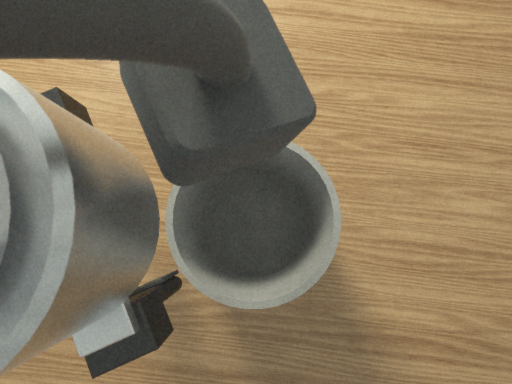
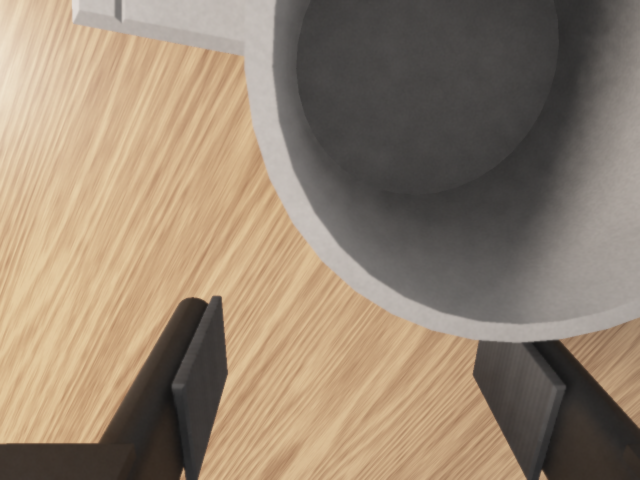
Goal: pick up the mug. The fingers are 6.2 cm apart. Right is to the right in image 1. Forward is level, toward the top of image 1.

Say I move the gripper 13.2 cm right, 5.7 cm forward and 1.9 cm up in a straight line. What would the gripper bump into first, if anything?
The mug
